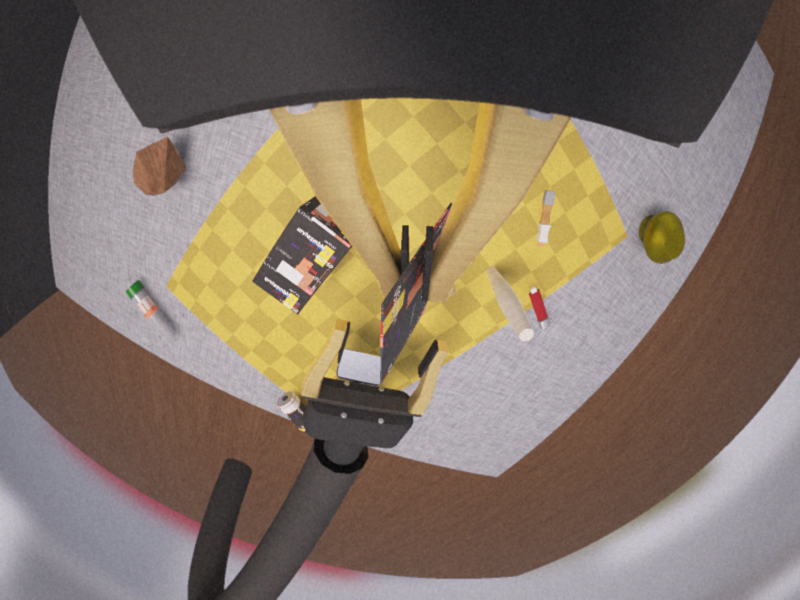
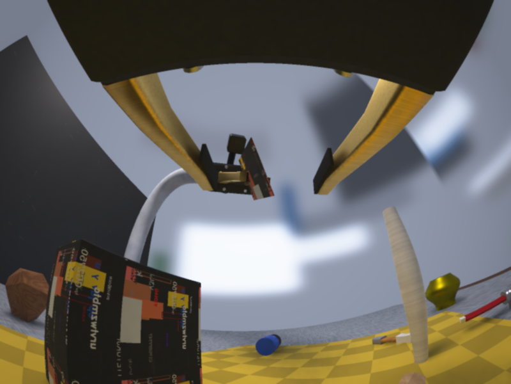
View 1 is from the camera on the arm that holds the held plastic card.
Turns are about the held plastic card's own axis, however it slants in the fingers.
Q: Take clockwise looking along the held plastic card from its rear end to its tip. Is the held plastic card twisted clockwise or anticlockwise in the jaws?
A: Clockwise
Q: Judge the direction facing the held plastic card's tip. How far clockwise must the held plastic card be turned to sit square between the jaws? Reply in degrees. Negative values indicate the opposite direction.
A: 25.2
